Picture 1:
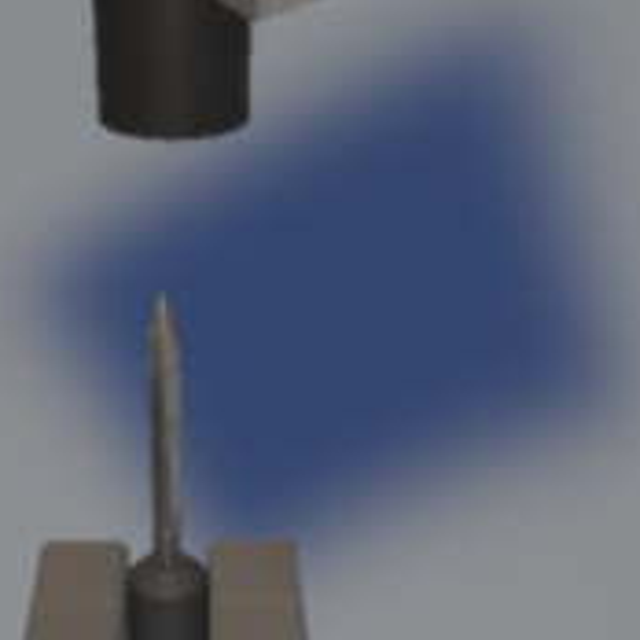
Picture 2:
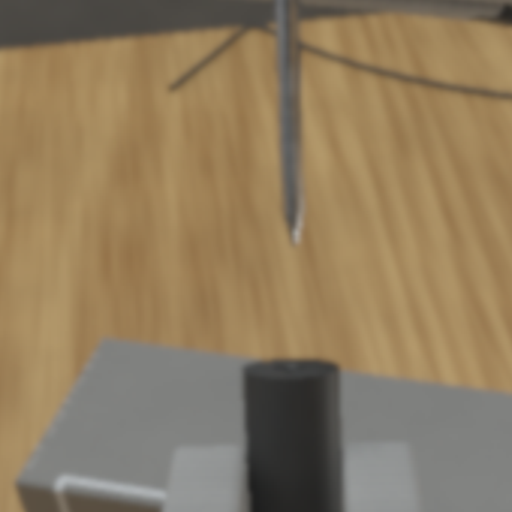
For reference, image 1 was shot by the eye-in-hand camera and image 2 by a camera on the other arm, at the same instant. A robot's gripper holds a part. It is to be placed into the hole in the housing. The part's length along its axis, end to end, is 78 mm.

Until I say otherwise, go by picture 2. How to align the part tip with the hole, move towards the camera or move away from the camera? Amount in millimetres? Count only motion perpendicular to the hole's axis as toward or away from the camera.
towards, 1.5 mm
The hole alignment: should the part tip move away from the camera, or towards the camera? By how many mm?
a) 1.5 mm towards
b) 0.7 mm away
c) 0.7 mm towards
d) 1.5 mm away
a
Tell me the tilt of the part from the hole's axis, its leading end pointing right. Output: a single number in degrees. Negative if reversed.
-0.3
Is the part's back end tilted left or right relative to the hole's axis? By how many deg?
right, 0.3 degrees
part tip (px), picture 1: (161, 294)
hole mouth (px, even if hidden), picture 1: (173, 117)
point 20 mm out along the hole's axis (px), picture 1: (177, 357)
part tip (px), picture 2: (293, 246)
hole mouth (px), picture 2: (290, 367)
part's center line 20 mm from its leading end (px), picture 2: (288, 57)
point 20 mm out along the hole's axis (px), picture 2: (285, 190)
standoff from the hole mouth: 13.8 mm
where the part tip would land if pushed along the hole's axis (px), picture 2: (296, 364)
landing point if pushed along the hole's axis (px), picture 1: (158, 122)
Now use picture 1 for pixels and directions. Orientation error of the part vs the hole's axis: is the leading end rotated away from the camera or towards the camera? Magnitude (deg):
away, 0.3 degrees
